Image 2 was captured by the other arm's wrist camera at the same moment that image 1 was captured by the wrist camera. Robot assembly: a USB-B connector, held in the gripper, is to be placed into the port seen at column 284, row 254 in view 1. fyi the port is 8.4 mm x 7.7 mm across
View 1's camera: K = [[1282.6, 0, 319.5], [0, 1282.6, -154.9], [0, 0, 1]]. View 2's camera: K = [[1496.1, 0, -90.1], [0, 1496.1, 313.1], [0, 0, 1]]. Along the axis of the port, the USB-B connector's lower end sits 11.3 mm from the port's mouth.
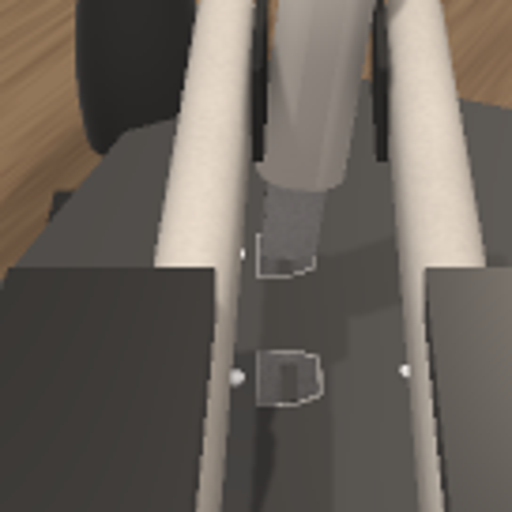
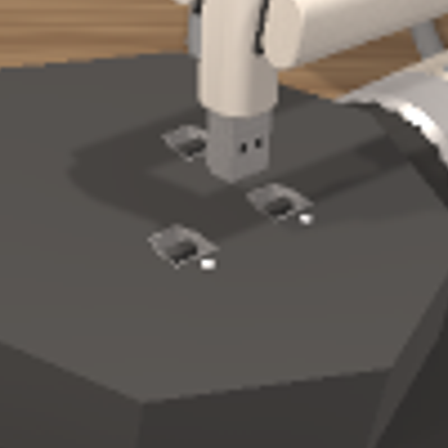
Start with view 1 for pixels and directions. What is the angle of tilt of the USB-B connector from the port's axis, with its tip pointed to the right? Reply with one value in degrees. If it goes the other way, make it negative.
-8.1

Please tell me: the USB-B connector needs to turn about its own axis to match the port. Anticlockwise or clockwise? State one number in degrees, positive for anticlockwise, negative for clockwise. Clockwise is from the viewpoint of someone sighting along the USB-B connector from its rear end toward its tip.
2.7

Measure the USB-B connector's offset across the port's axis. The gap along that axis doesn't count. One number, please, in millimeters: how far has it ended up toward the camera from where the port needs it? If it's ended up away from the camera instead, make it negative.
+10 mm

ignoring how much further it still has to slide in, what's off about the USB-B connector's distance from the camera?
it's too close
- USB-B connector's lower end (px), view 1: [287, 240]
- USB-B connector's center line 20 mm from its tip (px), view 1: [308, 114]
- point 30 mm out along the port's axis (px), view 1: [282, 77]
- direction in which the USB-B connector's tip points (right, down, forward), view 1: [-0.14, 0.91, 0.38]
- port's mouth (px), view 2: [179, 244]
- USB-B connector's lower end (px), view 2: [233, 168]
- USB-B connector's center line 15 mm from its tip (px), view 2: [238, 86]
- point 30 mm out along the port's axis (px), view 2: [205, 91]
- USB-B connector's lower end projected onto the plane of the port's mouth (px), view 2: [223, 223]
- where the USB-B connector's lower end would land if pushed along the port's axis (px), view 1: [288, 306]
